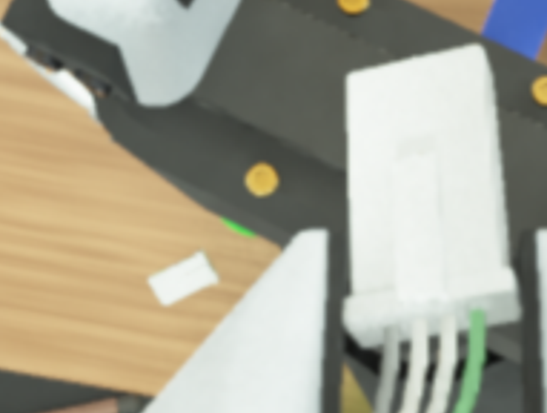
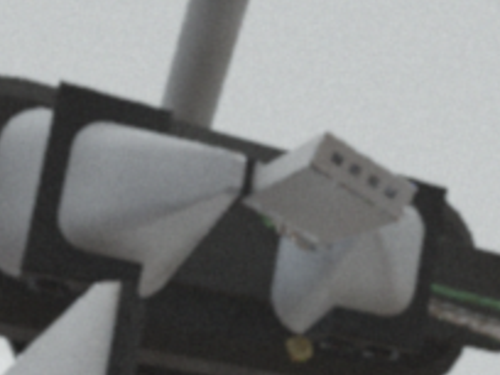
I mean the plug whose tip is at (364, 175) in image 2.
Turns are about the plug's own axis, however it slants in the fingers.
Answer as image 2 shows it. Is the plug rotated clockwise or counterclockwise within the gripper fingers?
Clockwise

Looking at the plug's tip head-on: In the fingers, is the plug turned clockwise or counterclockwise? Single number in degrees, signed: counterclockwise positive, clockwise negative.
-16

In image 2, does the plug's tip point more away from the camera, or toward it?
Toward
